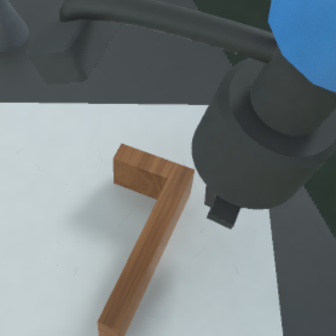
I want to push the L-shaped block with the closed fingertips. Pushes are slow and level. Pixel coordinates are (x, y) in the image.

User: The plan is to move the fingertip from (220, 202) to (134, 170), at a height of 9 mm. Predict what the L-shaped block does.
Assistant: It slides, and turns counterclockwise by about 35° (seen from above).
